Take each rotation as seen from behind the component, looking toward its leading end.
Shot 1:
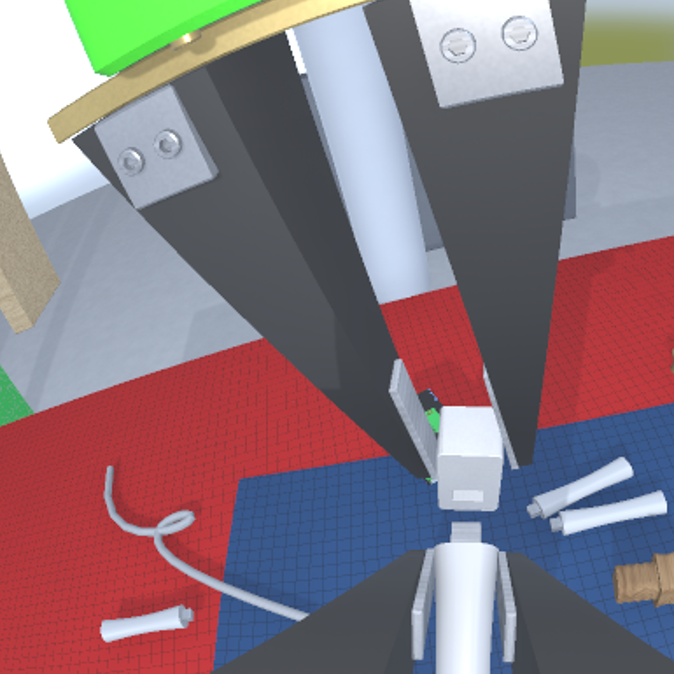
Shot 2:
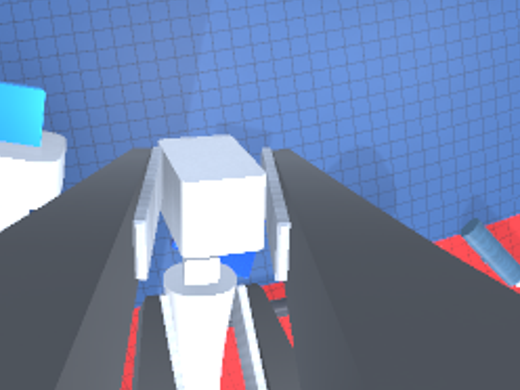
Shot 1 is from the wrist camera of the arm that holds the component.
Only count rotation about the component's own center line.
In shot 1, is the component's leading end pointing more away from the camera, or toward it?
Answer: away
